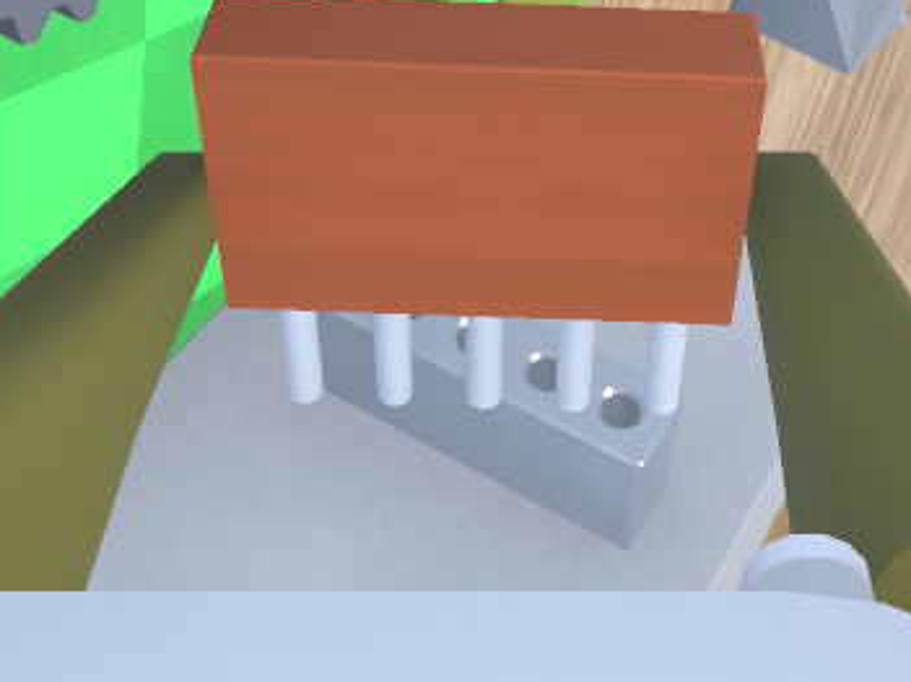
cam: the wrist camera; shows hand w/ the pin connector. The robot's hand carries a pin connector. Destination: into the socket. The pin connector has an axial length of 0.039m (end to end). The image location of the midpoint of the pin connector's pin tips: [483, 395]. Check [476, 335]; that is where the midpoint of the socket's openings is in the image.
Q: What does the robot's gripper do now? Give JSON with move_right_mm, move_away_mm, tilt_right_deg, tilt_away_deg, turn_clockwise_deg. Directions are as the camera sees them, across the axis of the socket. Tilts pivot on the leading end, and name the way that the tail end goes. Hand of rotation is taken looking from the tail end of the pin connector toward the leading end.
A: {"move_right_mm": -0.8, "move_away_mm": 9.9, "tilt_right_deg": 1, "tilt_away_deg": -7, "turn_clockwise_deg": 28}

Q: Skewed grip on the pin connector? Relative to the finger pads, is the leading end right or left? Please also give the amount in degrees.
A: Left, 3 degrees

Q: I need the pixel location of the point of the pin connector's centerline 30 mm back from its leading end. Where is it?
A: [484, 133]

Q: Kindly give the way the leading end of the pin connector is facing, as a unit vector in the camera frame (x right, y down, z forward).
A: [-0.05, 0.80, 0.60]

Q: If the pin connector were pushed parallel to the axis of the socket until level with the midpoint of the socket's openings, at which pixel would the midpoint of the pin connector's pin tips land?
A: [483, 421]

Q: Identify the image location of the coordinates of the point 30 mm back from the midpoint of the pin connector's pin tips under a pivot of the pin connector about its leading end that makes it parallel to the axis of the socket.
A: [487, 166]
